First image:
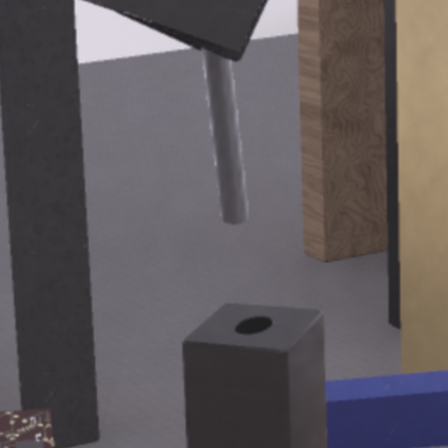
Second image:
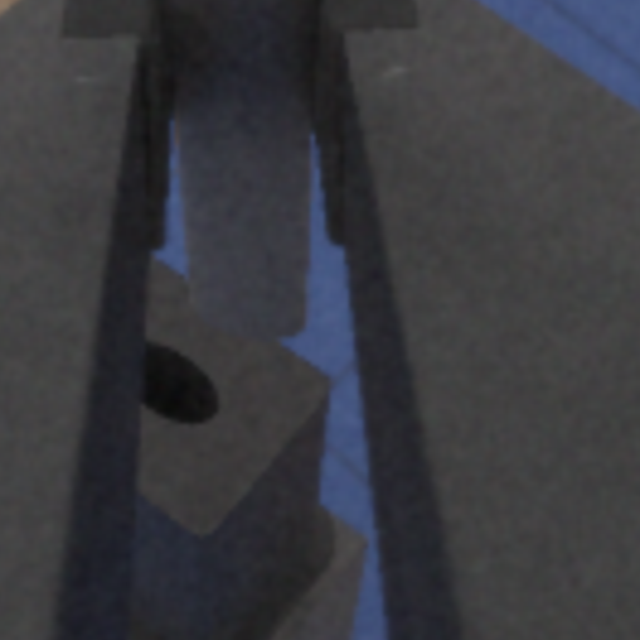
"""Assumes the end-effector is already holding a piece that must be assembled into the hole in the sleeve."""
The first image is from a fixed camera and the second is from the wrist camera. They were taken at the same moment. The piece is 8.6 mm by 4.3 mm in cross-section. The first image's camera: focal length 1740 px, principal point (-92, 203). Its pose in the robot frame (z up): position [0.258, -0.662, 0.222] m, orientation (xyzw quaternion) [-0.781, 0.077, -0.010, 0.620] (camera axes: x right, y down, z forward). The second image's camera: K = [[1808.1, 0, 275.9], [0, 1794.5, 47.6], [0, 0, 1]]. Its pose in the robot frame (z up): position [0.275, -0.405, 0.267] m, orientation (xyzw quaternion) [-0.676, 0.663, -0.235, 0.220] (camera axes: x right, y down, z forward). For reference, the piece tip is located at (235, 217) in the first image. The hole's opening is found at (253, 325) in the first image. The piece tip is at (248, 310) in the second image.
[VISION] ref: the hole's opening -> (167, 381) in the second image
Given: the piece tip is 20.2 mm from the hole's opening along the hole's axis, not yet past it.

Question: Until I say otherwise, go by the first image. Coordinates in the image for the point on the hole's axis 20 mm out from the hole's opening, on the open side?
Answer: (249, 206)

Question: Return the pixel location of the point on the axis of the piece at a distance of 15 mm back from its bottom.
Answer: (224, 124)

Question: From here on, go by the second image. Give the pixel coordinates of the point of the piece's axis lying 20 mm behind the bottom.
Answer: (244, 173)

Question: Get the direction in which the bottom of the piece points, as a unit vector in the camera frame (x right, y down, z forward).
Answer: [0.00, 0.55, 0.83]

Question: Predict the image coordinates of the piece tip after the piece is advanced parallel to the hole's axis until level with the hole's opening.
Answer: (244, 433)

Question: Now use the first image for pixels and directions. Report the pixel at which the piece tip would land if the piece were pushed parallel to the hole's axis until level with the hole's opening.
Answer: (239, 339)

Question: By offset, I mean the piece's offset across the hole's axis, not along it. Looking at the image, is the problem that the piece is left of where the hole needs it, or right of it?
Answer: It's left of it.

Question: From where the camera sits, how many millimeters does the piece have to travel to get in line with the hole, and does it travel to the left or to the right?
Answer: 2.3 mm, to the right

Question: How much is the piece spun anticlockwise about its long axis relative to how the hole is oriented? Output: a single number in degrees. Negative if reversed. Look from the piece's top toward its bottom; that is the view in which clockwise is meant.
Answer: 23

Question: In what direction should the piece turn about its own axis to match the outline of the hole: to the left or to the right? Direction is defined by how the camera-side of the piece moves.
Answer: left

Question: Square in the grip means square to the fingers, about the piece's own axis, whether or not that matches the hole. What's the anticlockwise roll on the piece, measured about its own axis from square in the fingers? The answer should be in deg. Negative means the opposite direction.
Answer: -16

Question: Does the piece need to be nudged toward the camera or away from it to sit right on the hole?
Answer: Away from it

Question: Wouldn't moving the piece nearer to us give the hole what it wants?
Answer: No

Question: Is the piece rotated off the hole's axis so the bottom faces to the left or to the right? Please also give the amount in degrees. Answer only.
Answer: 4° right

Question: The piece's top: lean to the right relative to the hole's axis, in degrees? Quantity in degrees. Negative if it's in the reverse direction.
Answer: -4

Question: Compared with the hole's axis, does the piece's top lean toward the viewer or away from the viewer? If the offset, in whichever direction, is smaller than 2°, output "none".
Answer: none

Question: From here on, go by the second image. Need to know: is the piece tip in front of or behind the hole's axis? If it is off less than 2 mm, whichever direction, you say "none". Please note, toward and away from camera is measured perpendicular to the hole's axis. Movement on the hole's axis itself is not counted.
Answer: in front

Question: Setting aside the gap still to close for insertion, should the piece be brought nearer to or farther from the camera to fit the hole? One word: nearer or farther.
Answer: farther
